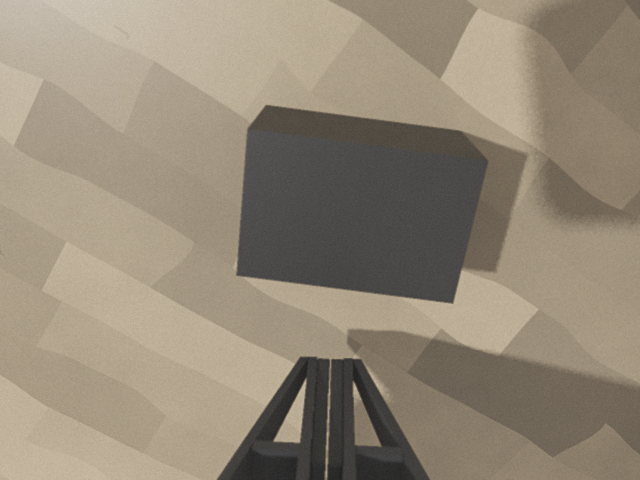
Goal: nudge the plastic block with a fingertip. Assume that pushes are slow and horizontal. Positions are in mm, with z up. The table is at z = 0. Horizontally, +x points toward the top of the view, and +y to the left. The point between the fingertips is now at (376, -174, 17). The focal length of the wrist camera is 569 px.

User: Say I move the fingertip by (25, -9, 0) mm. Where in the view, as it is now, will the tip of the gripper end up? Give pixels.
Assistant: (382, 249)

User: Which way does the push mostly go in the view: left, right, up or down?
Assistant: up

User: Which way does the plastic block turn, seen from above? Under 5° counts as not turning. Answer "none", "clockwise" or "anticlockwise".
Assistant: anticlockwise
